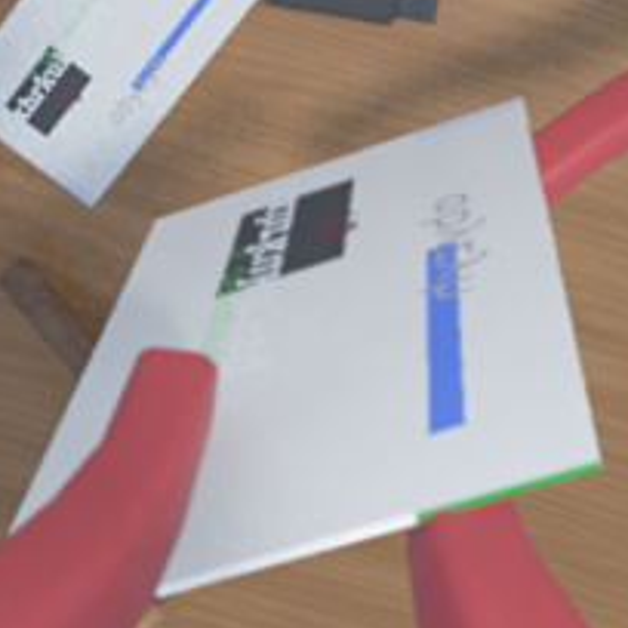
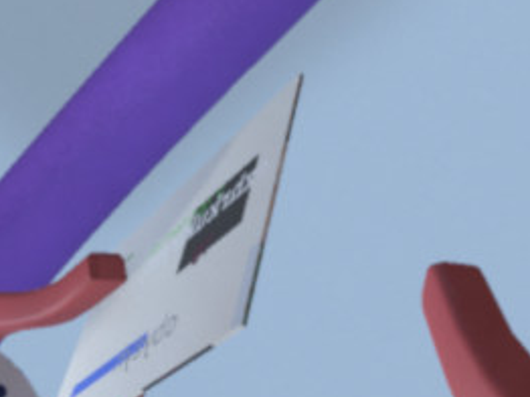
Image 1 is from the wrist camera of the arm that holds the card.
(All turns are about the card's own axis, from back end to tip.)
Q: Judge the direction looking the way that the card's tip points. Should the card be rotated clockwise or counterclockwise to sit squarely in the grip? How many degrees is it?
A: 28 degrees clockwise

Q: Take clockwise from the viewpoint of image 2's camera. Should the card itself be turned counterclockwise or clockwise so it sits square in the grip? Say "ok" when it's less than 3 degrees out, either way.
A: Counterclockwise

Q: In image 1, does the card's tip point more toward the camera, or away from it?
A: Away

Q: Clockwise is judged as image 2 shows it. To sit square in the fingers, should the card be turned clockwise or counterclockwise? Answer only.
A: Counterclockwise

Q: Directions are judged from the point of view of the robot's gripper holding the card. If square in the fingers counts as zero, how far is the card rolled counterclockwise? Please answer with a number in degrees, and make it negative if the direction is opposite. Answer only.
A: 28
